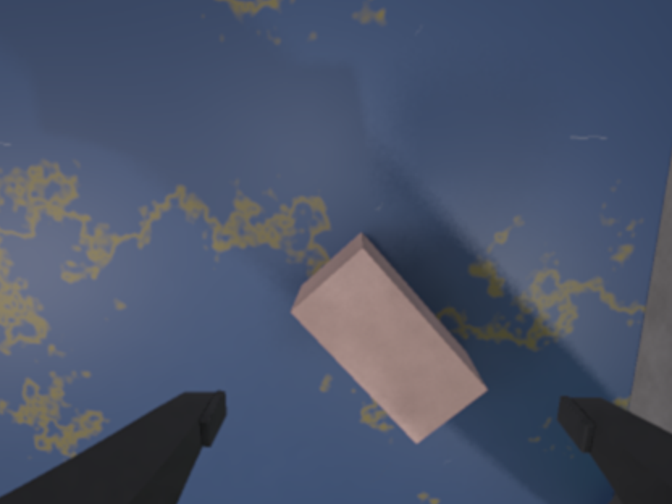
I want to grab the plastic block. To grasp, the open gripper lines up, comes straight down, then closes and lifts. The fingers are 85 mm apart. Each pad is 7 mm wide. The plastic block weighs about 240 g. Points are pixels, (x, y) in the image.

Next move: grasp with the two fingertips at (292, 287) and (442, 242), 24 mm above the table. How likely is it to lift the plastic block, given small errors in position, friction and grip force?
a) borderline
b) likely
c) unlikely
a
